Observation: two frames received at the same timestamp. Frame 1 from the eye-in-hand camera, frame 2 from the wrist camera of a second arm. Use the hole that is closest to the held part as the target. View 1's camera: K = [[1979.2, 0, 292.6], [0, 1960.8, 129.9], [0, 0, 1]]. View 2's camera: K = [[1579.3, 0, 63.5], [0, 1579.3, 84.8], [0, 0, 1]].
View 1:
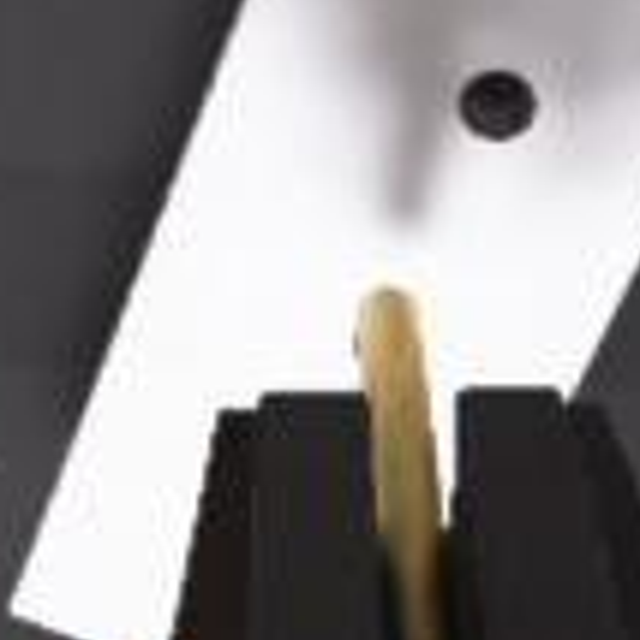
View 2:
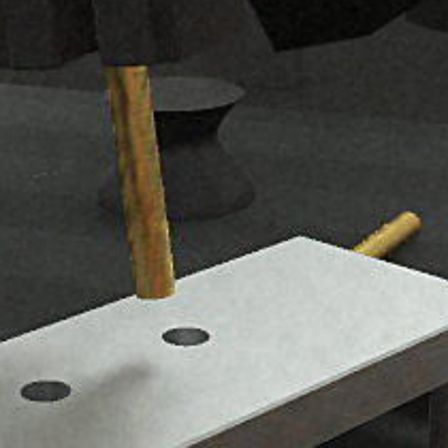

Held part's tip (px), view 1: (387, 313)
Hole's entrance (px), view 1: (387, 345)
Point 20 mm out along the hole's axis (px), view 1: (369, 479)
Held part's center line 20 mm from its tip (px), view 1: (400, 453)
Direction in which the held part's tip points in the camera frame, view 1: [0.00, -0.38, 0.93]
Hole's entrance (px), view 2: (185, 336)
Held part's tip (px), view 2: (155, 293)
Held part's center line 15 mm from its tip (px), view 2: (140, 173)
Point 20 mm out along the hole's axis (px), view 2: (183, 184)
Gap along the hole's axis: 8 mm
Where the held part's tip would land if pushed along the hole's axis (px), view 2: (157, 357)
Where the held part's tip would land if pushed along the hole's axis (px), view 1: (394, 264)
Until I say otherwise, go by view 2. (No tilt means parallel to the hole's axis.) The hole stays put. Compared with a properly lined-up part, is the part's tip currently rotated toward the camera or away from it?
The tip is rotated 2° toward the camera.
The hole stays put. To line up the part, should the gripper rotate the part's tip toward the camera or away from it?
Rotate the tip 2° away from the camera.
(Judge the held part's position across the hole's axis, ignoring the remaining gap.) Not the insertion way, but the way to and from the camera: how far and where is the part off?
6 mm too close to the camera
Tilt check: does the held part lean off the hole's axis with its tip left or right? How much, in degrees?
6 degrees right
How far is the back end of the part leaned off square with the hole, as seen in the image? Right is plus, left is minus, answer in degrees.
-6°
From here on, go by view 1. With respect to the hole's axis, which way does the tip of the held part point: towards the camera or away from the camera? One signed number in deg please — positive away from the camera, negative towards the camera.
1
